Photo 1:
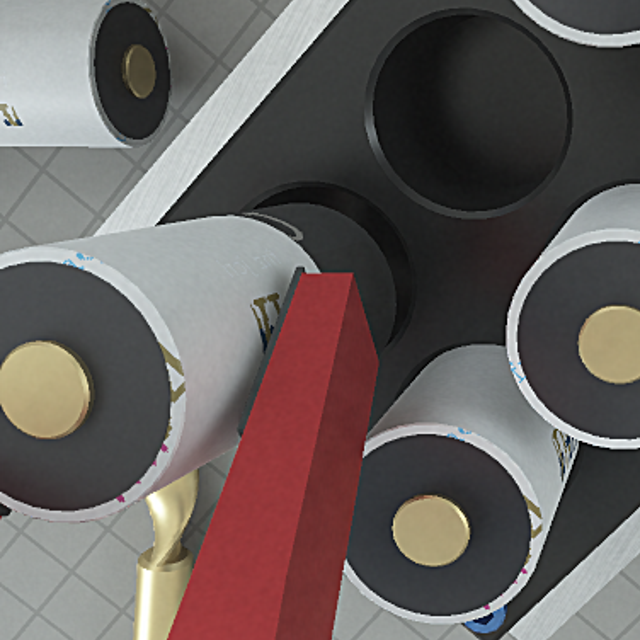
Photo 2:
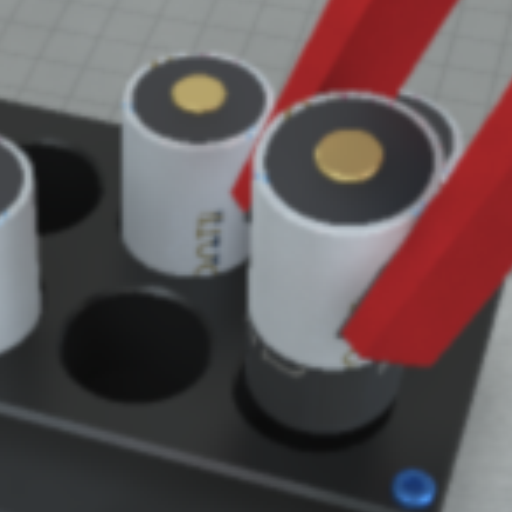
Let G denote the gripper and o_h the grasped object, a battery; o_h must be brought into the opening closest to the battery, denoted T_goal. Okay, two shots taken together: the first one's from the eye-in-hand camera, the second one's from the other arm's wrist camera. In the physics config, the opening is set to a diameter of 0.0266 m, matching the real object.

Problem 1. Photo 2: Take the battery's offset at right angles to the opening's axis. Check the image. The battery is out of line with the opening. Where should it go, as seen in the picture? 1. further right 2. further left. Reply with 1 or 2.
2
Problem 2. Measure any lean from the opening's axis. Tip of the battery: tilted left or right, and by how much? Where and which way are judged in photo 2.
Right by 2°
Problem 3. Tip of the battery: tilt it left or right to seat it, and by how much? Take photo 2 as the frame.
Left by 2°
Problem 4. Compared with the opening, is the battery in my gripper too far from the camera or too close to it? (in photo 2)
It's too far from the camera.
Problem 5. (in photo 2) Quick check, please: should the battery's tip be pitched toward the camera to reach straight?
Yes
